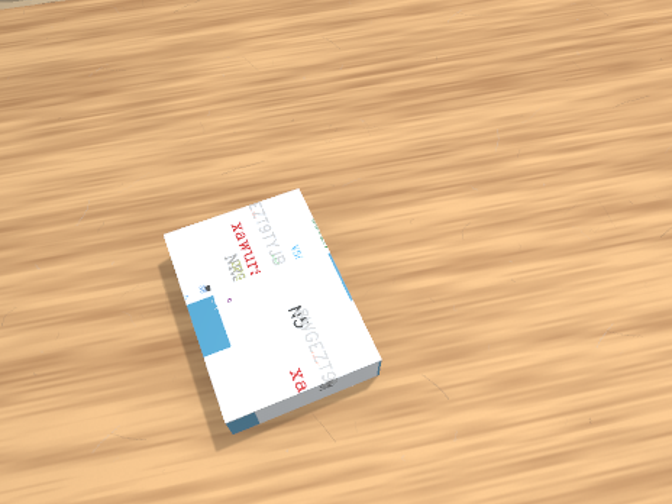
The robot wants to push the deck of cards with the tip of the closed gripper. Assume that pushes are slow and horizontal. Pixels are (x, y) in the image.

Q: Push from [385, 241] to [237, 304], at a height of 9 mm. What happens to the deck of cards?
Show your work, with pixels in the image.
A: In the image, it goes mostly left.
The center of mass is at [268, 302].
The push's line passes above the center of mass.
Pushing left, above the center of mass, turns it counterclockwise.
Answer: It slides, and turns counterclockwise by about 20° (seen from above).
